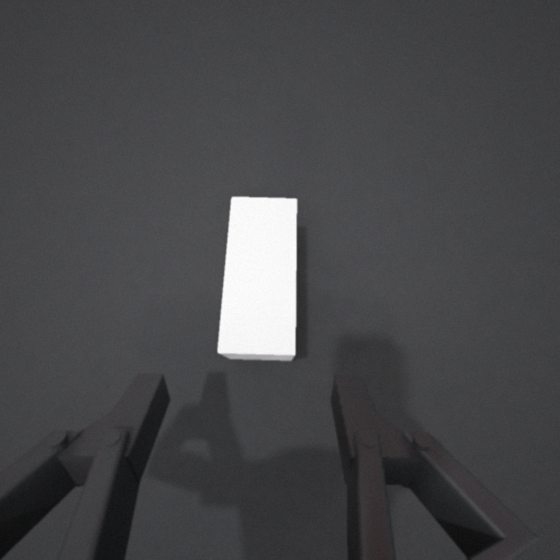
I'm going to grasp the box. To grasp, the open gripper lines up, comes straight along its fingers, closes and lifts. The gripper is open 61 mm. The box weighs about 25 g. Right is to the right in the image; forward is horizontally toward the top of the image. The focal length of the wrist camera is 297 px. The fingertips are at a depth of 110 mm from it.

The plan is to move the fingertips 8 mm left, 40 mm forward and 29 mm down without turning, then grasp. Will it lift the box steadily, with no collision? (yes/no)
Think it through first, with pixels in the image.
Open fingertips: (180, 301) and (301, 302)
Their height above the table: 24 mm
Way in: clear.
The fingers overlap it by 28 mm from their tips.
Width at the pads: 35 mm
Once gripped, the pads press on it head-on.
Weight: about 25 g
Center of mass: (262, 281)
The pads can hold that.
Answer: yes

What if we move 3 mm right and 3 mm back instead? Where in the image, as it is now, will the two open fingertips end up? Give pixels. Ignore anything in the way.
(175, 395) and (341, 396)

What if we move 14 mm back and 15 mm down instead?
(175, 424) and (327, 424)

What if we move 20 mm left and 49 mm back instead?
(83, 553) and (277, 553)
